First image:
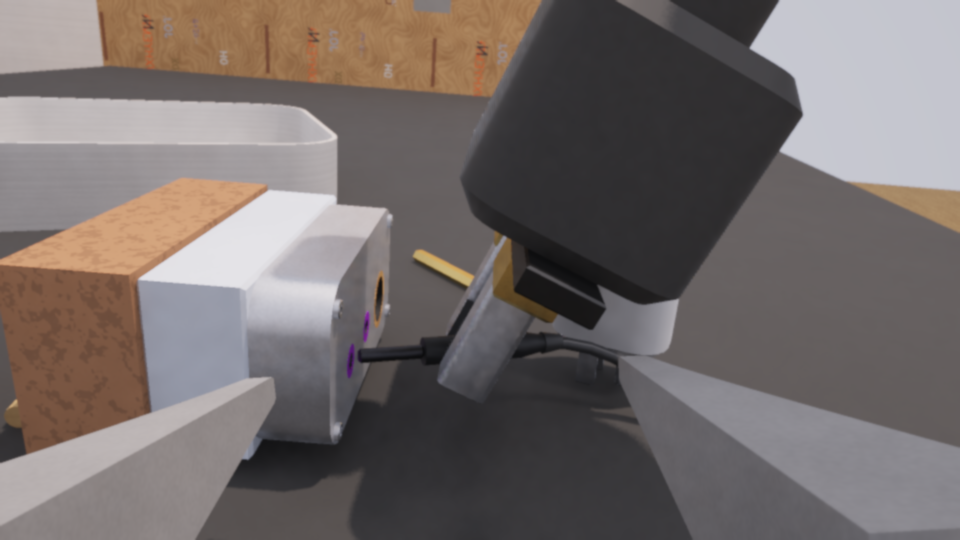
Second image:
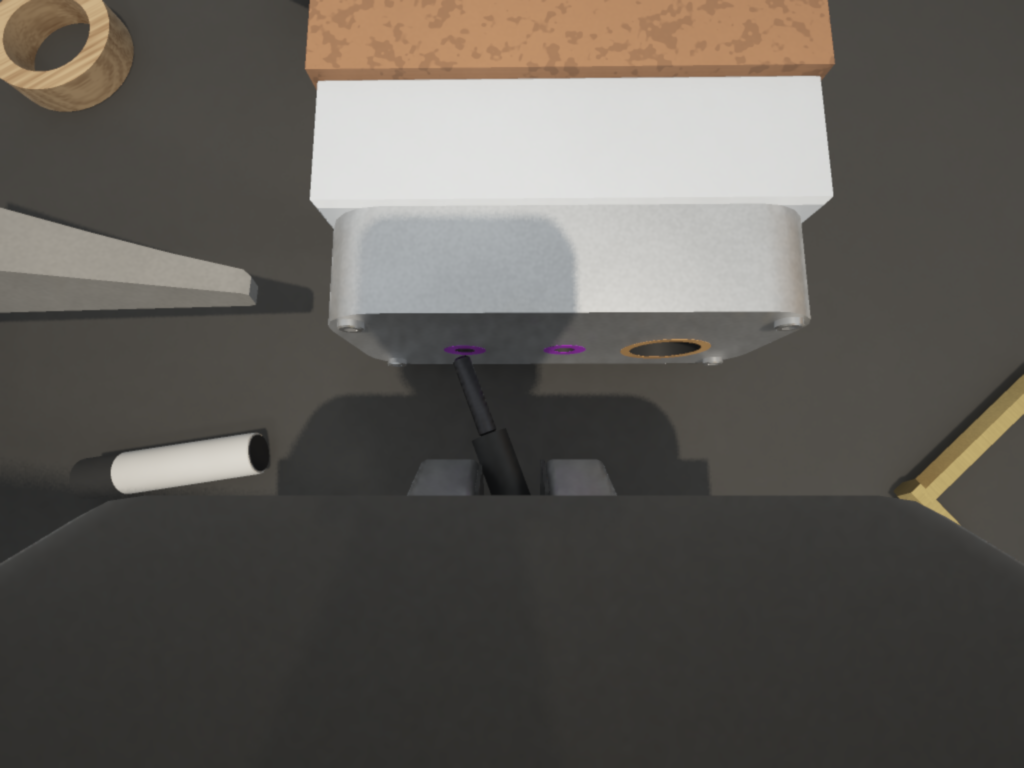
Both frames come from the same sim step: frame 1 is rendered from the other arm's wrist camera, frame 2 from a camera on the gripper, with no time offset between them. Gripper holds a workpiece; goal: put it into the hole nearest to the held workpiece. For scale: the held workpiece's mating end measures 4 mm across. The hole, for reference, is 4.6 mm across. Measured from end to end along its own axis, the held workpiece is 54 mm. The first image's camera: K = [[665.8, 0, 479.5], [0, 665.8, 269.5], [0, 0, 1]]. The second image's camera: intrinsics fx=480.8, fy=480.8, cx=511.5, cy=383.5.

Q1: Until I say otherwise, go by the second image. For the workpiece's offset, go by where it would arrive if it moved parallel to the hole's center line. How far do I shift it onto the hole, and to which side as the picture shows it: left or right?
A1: 0.9 mm to the right
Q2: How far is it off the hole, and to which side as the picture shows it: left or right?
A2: 0.9 mm to the left
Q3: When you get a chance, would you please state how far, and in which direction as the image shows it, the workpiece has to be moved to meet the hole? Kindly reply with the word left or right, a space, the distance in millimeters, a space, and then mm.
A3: right 0.9 mm
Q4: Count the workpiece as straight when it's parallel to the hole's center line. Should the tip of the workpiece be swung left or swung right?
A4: It should be swung right.
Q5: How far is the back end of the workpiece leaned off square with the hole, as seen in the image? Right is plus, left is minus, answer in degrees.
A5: 20°
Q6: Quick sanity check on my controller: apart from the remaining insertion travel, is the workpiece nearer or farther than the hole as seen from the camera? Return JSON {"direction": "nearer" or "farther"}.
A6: {"direction": "nearer"}
